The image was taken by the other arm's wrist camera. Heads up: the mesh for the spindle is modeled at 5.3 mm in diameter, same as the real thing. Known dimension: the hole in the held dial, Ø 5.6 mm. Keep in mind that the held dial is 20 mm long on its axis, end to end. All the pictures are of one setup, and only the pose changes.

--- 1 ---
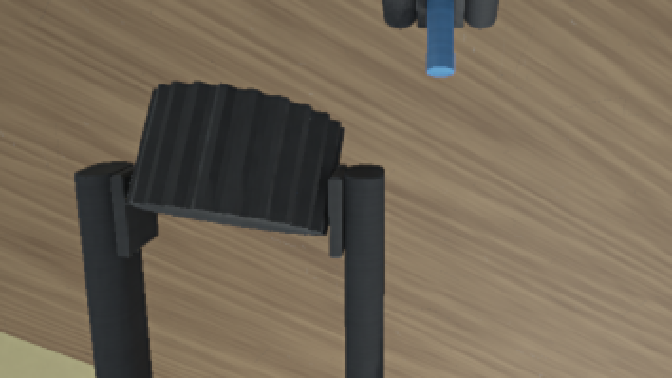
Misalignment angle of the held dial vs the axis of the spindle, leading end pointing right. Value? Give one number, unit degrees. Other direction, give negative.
+7.5

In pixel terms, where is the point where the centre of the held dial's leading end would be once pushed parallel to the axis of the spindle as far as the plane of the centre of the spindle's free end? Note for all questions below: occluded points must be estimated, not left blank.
(256, 66)

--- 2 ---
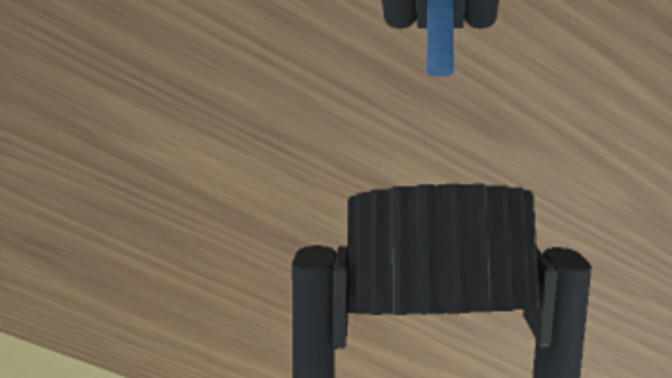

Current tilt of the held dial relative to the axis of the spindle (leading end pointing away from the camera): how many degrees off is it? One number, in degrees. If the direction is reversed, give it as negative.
-0.3

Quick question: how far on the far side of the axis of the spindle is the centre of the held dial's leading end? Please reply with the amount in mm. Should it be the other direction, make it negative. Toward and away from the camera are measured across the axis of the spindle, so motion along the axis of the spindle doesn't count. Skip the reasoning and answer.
0

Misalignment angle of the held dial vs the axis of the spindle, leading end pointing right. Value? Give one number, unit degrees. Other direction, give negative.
-1.6

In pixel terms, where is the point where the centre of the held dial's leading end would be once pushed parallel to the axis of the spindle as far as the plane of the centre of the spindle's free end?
(440, 72)
